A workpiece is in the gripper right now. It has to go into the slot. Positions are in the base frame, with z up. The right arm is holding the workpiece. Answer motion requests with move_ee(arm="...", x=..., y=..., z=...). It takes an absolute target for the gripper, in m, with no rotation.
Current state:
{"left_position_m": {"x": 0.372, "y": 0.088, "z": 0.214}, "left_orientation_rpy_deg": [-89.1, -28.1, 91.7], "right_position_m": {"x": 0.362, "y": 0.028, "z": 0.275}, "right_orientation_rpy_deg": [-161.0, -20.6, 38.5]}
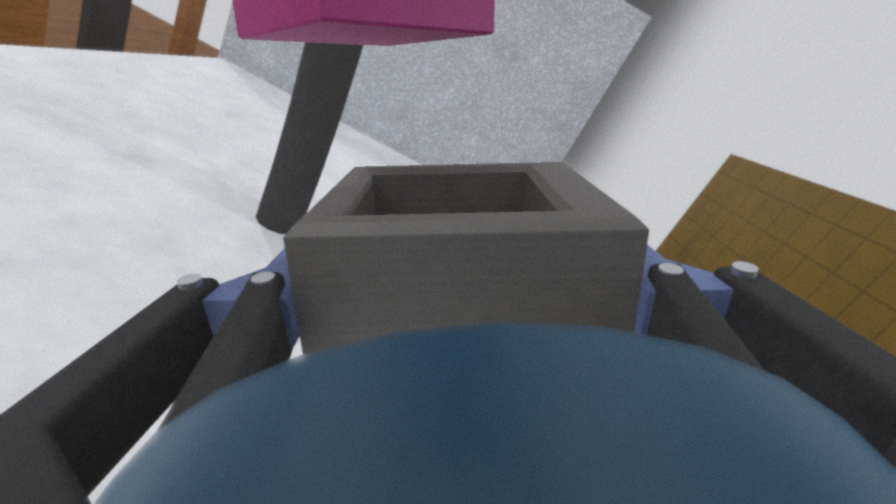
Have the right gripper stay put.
move_ee(arm="right", x=0.362, y=0.028, z=0.275)
